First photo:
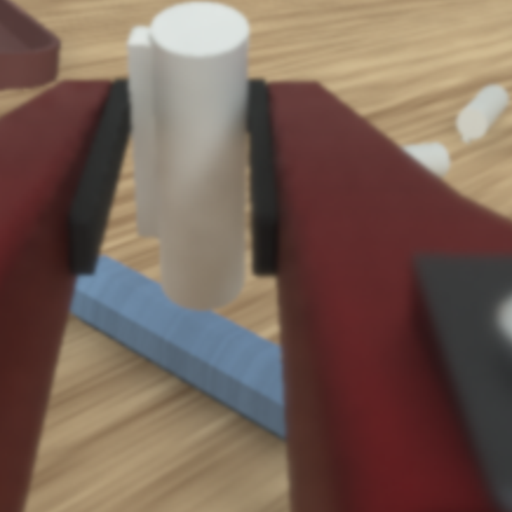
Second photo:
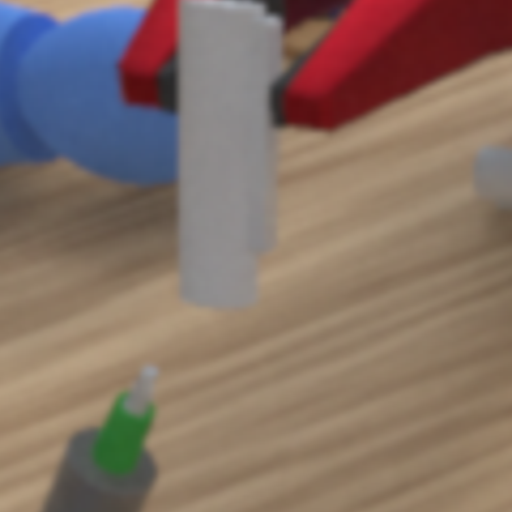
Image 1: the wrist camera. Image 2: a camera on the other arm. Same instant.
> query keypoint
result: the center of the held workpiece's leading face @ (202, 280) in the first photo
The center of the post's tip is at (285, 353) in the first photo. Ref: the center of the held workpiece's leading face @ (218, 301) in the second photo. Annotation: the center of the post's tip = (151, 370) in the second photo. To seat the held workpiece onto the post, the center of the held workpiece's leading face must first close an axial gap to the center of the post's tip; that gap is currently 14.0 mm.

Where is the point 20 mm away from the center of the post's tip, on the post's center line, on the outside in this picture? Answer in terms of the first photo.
(208, 217)
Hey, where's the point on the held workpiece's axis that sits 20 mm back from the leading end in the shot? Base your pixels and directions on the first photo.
(201, 146)
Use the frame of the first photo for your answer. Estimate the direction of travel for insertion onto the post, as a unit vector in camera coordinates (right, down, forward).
[0.46, 0.86, 0.20]
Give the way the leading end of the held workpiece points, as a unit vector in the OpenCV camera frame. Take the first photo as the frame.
[0.00, 0.86, 0.51]
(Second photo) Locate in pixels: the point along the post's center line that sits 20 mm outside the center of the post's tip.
(200, 255)
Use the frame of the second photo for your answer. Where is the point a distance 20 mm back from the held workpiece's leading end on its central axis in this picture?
(220, 135)
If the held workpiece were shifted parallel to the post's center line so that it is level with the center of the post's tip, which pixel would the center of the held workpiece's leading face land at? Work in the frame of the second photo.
(183, 379)
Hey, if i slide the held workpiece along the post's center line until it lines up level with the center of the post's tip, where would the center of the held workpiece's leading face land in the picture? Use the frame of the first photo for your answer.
(257, 375)
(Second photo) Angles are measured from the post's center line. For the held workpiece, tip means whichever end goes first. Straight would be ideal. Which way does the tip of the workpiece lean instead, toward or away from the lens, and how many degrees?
Toward the lens, 24°
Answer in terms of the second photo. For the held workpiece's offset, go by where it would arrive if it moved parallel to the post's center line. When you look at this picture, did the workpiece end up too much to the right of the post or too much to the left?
right
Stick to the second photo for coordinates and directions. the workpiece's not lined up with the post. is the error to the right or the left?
to the right
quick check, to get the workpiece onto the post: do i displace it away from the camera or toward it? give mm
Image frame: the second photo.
toward the camera, 1 mm
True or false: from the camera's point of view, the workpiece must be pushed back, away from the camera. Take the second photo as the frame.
False
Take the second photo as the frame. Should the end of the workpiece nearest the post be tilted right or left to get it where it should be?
left
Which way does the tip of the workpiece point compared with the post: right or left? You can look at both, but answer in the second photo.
Right
